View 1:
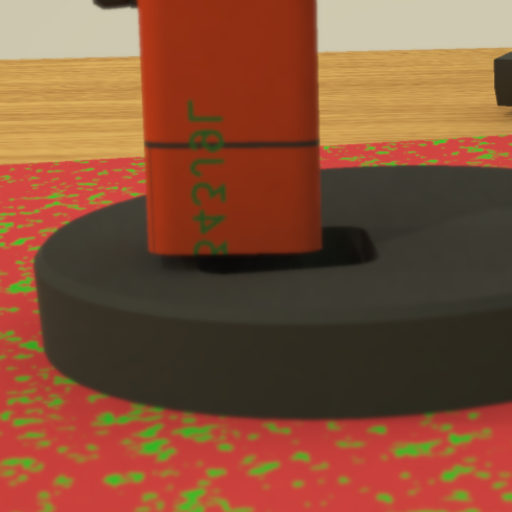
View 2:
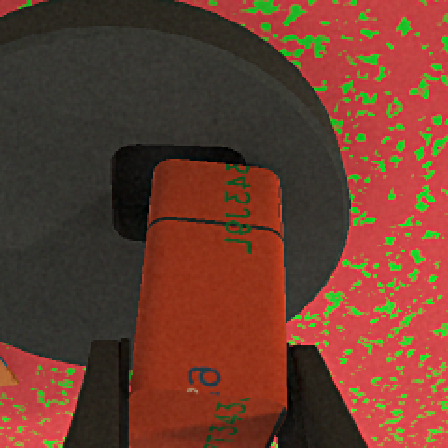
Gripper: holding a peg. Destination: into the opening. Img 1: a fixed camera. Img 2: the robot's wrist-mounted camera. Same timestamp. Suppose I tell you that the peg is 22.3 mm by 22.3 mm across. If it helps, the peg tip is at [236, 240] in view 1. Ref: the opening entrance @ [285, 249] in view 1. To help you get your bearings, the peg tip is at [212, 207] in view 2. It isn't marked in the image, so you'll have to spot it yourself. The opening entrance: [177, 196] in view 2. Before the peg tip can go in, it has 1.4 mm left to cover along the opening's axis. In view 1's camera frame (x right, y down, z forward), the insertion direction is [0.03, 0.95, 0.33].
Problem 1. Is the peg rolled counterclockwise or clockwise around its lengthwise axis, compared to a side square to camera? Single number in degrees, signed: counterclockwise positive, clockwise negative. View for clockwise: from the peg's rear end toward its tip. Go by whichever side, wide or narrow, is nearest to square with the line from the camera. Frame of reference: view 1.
-1
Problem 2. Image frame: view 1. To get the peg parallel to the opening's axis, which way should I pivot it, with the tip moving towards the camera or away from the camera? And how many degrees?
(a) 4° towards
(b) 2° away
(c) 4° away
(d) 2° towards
c
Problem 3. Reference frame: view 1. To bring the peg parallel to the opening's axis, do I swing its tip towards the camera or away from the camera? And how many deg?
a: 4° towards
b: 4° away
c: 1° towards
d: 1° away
b
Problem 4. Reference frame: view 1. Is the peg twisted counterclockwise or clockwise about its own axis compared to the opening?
clockwise
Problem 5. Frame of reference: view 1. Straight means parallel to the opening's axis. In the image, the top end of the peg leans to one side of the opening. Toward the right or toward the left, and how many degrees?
Toward the right, 3°
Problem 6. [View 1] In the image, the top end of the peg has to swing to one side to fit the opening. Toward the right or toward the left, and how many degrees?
Toward the left, 3°
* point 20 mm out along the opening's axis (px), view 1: [274, 99]
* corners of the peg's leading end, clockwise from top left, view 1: [156, 230], [316, 227], [322, 252], [147, 254]
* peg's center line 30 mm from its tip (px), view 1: [228, 11]
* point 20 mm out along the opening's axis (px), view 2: [176, 278]
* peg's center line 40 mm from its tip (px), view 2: [203, 403]
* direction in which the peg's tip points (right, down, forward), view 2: [0.12, -0.85, 0.52]
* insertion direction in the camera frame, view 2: [0.08, -0.81, 0.58]
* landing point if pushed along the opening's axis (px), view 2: [212, 201]
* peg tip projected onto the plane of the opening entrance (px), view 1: [237, 250]
